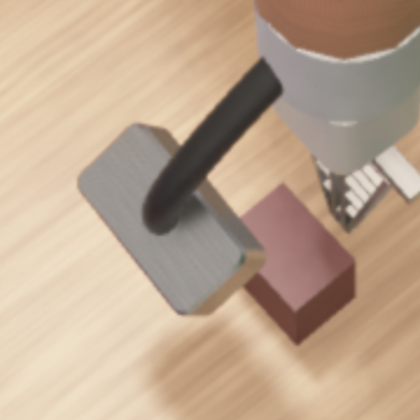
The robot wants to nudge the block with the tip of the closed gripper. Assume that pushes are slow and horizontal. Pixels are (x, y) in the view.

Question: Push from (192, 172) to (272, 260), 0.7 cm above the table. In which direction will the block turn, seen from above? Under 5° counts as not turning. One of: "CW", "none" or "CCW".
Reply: none
